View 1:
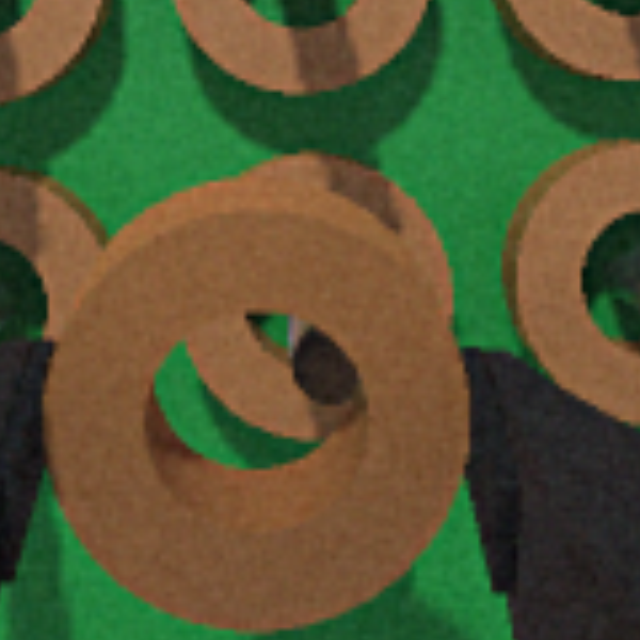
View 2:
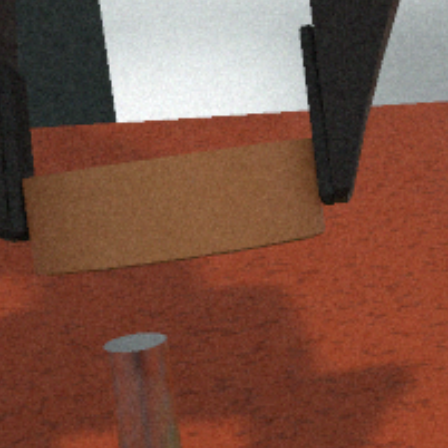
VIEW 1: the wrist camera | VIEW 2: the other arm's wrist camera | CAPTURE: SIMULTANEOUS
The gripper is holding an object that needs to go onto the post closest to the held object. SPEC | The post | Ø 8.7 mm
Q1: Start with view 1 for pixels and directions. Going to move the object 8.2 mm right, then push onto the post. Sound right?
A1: No. Tilt the object's tail end 10° up in the image, pivoting on its leading end. Then make that move, and push it straight on.
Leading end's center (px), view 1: (255, 369)
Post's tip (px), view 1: (331, 364)
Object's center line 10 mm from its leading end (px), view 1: (256, 409)
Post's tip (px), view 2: (135, 342)
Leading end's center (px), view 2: (181, 253)
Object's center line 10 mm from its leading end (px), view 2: (170, 179)
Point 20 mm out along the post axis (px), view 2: (114, 199)
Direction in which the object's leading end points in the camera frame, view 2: [0.14, 0.99, -0.02]
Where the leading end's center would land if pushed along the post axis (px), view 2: (193, 339)
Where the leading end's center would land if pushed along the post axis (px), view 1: (256, 346)

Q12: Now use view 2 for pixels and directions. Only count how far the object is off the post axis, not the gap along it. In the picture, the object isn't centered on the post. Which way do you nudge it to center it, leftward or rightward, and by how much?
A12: Leftward, 7.9 mm

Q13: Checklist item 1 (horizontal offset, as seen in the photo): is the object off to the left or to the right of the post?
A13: Right

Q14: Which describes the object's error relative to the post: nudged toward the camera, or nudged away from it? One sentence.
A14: It's nudged toward the camera.

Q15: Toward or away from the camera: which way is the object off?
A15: Toward the camera
